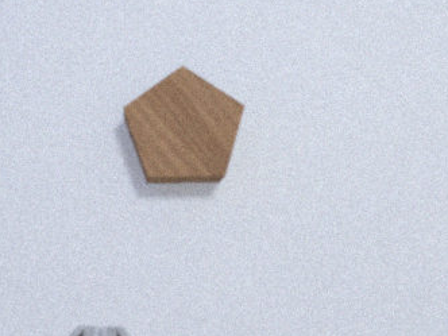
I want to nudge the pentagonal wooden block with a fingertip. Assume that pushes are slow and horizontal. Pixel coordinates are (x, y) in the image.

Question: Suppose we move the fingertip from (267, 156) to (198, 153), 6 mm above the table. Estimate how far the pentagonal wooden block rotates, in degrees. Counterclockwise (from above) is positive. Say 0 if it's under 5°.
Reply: -22
